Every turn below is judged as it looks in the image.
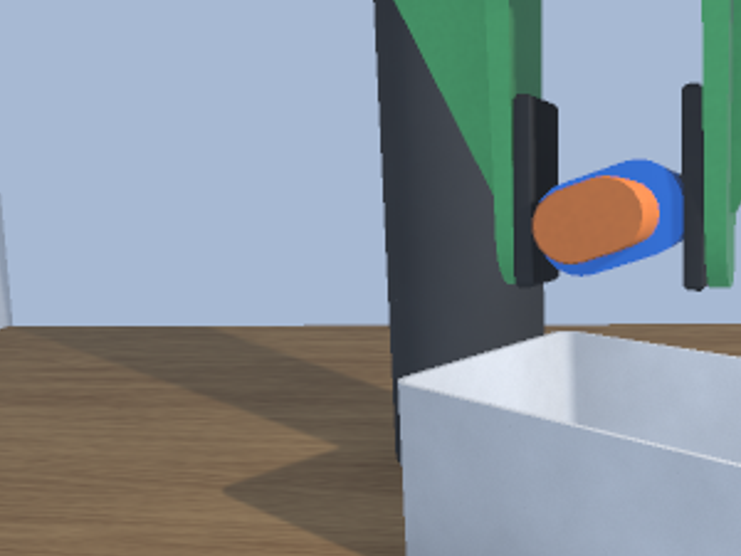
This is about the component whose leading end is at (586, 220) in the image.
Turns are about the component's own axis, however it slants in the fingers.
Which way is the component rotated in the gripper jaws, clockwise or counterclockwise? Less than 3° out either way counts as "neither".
Counterclockwise
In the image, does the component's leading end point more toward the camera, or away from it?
Toward
